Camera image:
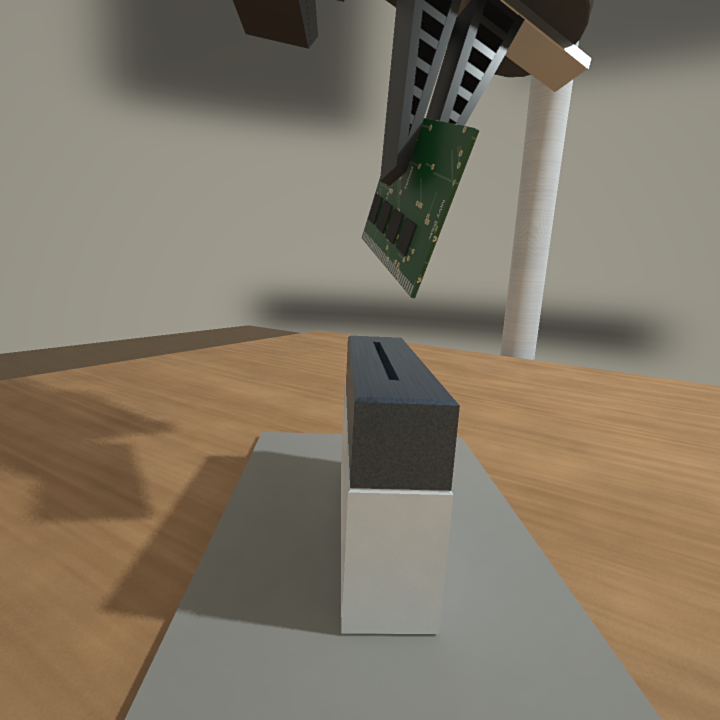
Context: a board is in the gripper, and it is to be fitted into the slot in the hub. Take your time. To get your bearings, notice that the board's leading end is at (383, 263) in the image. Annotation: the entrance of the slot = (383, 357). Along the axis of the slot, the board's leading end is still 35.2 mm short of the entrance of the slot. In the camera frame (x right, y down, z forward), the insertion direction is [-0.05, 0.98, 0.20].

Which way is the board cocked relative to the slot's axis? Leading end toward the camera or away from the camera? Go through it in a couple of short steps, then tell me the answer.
If it were straight, the board would be seen about 91° from end-on
It's seen about 76° from end-on
Its rear end leans 91 - 76 = 15° toward the camera, so its leading end points away from the camera
So: away
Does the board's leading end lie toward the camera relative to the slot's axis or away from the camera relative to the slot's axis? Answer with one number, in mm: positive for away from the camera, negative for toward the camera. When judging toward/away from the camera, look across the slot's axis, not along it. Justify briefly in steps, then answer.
Leading end at (383, 263), slot at (383, 357)
Gap along the axis ≈ 35.2 mm
Pushed straight in, it lands at (378, 348)
Its miss has a component of 8.4 px away from the camera
Scale that way ≈ 0.45 px/mm
Offset = 8.4 / 0.45 = 18.7 mm
So: 18.7
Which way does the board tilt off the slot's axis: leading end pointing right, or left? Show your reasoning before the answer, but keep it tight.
Leading end at (383, 263)
50 mm back along its center line: (428, 132)
If it were straight, that would be at (391, 131)
The difference has a component of 35.1 px right
At about 2.69 px/mm, that's 35.1 / 2.69 = 13.0 mm
Its rear end leans asin(13.0 / 50) = 15° that way, so its leading end points left
So: left
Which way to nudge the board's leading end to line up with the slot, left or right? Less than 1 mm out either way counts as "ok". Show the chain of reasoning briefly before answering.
Leading end at (383, 263), slot at (383, 357)
Gap along the axis ≈ 35.2 mm
Pushed straight in, it lands at (378, 348)
Its miss has a component of 5.1 px left
Scale that way ≈ 2.47 px/mm
Offset = 5.1 / 2.47 = 2.1 mm
So: right
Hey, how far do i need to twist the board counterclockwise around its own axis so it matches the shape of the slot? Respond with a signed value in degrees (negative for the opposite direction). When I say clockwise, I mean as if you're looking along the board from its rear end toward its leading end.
-15
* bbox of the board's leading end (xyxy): [361, 239, 413, 297]
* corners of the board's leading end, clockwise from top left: (361, 239), (365, 240), (413, 297), (409, 296)
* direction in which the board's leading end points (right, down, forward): [-0.29, 0.84, 0.45]
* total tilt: 21 deg
